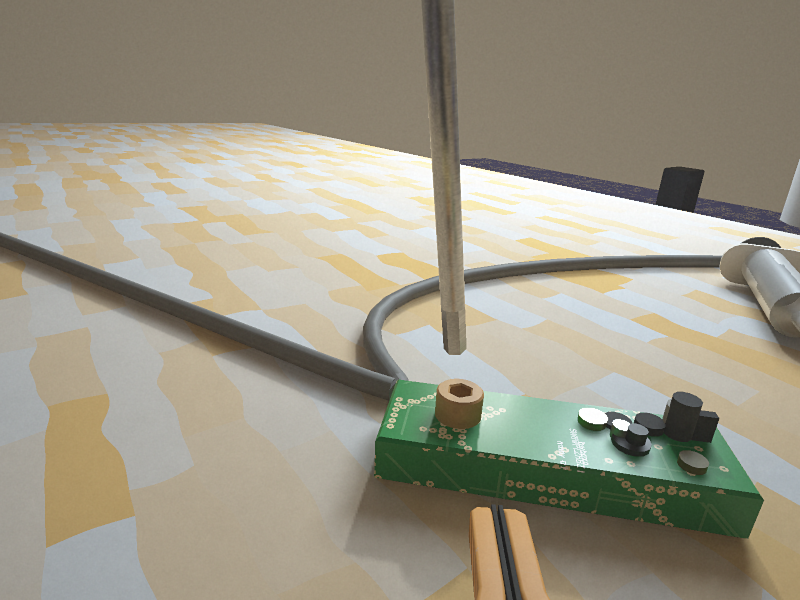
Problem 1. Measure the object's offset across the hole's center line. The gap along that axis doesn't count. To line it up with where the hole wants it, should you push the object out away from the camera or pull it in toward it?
Push out
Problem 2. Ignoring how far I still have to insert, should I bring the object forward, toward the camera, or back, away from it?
I should bring it back.
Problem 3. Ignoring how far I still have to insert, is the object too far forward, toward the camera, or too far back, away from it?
It's too far forward.
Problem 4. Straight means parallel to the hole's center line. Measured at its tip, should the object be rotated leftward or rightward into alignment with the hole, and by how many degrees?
Leftward, 6.6°
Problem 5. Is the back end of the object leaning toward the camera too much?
Yes
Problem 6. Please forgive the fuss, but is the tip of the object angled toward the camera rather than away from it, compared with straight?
No
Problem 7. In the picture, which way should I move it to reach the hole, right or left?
right
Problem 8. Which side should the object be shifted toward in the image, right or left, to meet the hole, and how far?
Right, 1.9 mm
